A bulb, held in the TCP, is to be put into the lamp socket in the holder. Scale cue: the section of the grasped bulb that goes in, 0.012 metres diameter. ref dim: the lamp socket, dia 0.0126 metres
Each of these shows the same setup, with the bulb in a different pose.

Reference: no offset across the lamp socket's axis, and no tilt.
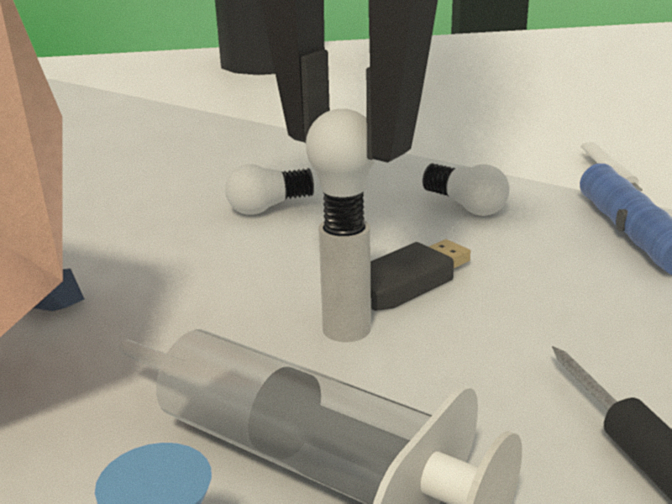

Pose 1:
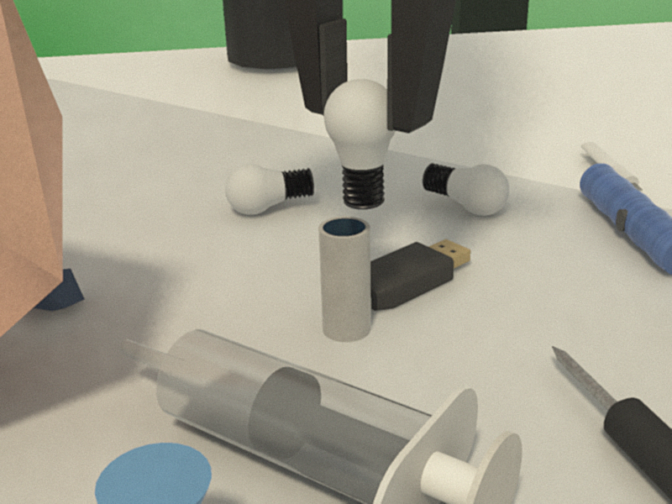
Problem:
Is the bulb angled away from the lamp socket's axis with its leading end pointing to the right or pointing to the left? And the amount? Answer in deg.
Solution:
1° right
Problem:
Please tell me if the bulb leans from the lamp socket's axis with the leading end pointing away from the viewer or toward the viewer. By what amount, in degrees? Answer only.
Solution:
1° toward
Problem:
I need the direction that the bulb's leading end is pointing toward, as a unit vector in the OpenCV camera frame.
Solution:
[0.04, 0.90, 0.44]
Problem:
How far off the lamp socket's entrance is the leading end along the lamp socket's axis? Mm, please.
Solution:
9.0 mm

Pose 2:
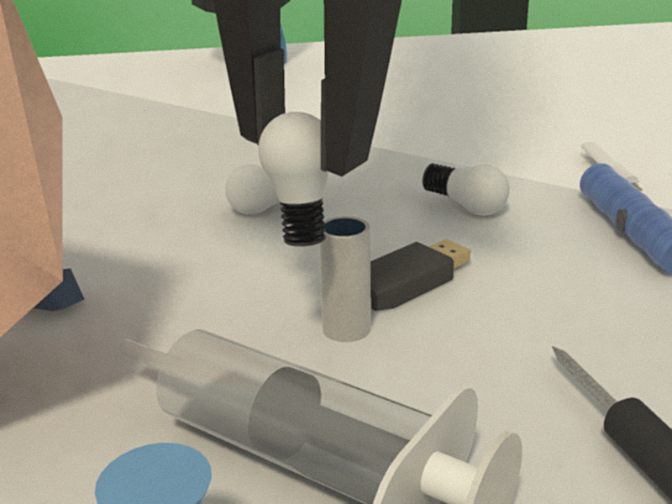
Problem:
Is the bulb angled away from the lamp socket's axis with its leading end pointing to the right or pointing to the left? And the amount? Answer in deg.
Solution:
3° right
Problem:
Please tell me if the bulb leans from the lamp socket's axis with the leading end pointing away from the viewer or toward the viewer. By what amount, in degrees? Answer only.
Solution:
9° toward
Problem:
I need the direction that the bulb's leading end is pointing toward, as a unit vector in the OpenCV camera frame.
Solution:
[0.07, 0.95, 0.31]
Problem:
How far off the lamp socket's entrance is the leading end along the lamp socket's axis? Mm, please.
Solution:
3.6 mm

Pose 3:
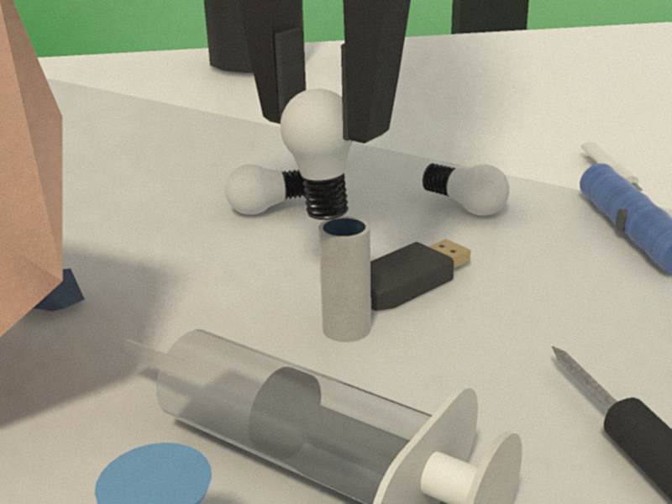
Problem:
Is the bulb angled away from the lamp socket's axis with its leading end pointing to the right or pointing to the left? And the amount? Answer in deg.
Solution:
4° right
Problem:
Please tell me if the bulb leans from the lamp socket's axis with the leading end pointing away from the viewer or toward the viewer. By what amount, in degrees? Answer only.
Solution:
1° toward
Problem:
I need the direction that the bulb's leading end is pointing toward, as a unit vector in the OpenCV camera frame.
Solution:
[0.10, 0.89, 0.44]
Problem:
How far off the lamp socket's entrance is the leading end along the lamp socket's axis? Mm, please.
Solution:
7.6 mm

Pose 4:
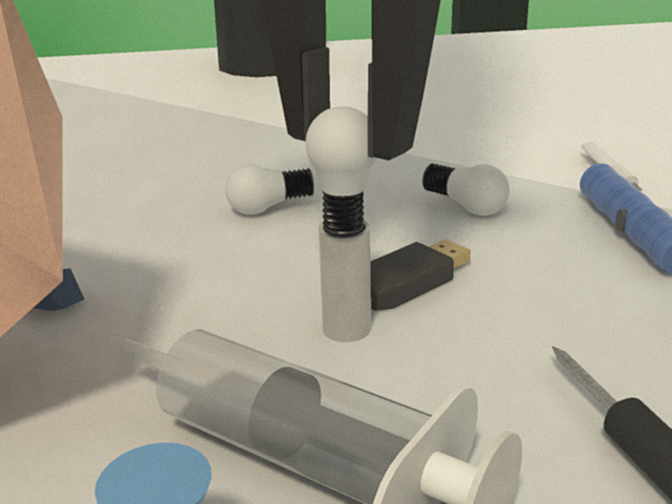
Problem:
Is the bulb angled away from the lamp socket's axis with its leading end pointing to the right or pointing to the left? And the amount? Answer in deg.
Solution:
1° left
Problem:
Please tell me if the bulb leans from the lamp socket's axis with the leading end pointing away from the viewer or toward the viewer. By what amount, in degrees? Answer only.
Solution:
2° toward
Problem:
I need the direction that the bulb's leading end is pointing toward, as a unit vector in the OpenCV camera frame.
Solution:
[0.01, 0.90, 0.43]
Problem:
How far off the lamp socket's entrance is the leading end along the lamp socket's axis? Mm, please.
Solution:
1.8 mm

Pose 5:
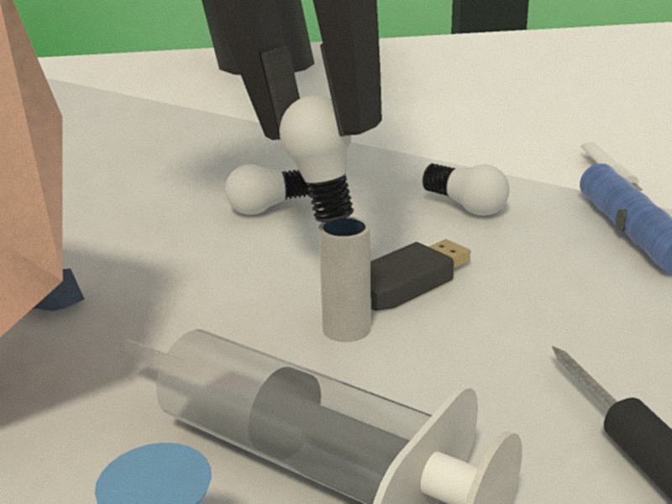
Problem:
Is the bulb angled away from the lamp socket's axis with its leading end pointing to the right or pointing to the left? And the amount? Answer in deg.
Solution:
11° right
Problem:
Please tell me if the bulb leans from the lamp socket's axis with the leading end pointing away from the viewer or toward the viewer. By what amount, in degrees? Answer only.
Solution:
9° toward
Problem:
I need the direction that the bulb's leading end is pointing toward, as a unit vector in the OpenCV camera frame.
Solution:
[0.21, 0.93, 0.31]
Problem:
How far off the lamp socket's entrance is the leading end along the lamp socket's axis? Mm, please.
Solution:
3.8 mm

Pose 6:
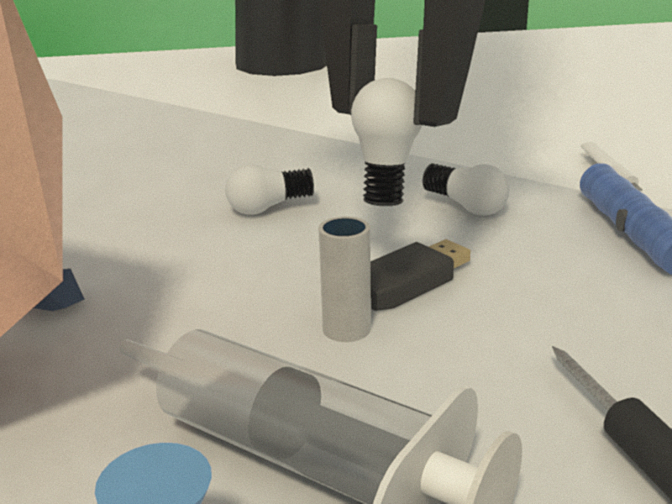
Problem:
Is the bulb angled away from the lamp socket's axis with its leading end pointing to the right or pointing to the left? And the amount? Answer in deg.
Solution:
3° left
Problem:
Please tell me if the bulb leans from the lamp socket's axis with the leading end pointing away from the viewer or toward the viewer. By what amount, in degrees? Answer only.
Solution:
9° toward
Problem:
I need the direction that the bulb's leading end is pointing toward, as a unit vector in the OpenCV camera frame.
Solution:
[-0.03, 0.95, 0.31]
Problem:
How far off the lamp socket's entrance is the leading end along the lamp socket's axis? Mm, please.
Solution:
7.4 mm

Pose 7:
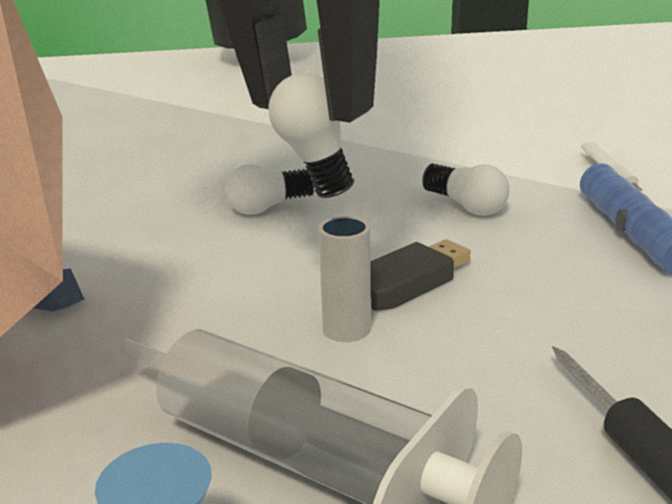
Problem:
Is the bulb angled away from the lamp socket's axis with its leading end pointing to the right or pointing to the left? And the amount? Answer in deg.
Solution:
18° right
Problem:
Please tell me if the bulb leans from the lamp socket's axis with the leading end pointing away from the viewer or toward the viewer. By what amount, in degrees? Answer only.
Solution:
0°
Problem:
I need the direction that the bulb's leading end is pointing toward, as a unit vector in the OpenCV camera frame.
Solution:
[0.34, 0.84, 0.43]
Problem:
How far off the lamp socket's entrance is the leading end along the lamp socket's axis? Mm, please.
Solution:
10.5 mm
